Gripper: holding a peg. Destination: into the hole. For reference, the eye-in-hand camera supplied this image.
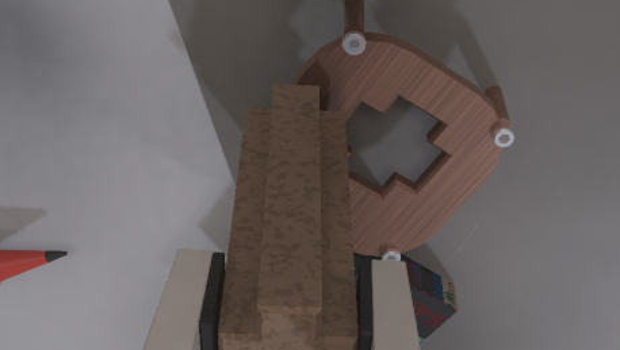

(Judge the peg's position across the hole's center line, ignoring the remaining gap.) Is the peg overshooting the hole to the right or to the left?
left

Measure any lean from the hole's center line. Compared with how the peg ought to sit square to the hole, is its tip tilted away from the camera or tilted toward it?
Away from the camera

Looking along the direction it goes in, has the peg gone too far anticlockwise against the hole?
Yes

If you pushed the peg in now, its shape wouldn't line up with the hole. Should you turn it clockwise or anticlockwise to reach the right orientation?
Turn it clockwise.

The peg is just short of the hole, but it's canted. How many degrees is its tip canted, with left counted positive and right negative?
+2°

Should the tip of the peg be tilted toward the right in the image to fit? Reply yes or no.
yes

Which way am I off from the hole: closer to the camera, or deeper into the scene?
Closer to the camera.

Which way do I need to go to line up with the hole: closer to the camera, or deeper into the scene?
Deeper into the scene.

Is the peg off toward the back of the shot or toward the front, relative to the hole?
Toward the front
